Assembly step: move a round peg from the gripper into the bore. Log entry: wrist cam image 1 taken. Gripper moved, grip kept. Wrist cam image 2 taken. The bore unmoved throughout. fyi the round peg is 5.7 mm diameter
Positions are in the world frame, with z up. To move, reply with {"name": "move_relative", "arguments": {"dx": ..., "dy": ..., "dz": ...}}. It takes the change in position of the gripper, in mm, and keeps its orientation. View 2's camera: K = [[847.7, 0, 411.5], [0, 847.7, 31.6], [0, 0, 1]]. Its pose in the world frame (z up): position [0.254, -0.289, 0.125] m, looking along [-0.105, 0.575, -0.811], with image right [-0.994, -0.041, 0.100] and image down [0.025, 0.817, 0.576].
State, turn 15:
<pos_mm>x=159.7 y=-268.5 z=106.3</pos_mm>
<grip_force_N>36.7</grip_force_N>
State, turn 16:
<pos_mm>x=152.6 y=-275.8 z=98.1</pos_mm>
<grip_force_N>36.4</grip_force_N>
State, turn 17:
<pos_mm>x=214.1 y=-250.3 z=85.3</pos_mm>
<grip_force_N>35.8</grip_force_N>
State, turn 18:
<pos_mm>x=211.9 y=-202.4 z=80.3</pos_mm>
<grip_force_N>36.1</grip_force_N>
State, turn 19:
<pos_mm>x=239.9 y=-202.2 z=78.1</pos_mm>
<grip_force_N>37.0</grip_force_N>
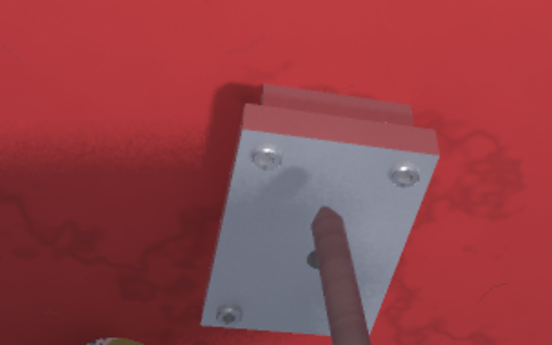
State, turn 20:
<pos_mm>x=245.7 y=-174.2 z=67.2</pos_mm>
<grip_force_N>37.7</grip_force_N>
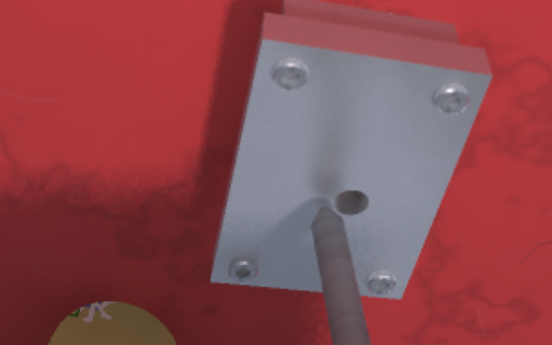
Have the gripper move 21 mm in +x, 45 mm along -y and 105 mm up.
{"name": "move_relative", "arguments": {"dx": 21.0, "dy": -45.0, "dz": 105.0}}

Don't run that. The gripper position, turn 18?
x=211.9 y=-202.4 z=80.3

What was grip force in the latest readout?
37.7 N

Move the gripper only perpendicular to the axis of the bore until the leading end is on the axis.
{"name": "move_relative", "arguments": {"dx": -4.9, "dy": 0.1, "dz": 0.0}}
